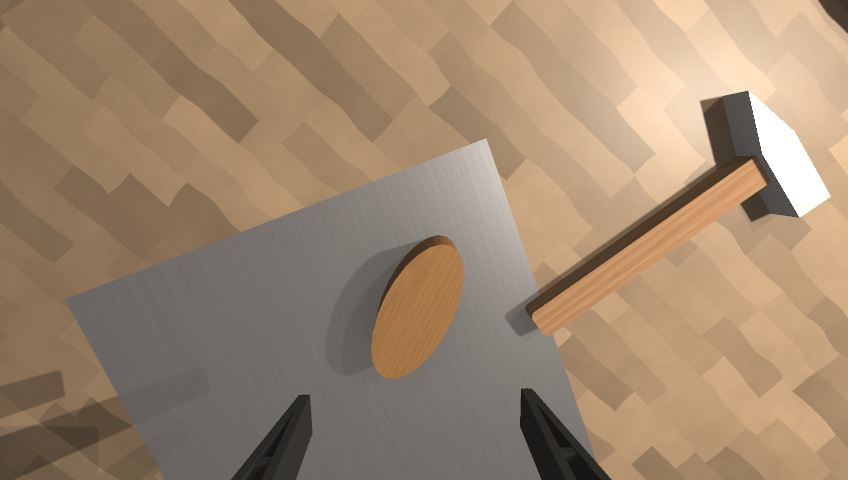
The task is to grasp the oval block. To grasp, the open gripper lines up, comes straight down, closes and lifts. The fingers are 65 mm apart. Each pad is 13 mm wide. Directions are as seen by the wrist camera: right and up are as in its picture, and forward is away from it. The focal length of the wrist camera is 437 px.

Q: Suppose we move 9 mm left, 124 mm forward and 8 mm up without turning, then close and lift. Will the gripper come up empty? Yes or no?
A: No

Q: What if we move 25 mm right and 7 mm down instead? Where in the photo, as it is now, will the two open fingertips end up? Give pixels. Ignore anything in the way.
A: (390, 435) and (598, 428)

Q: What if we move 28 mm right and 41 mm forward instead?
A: (406, 373) and (565, 368)
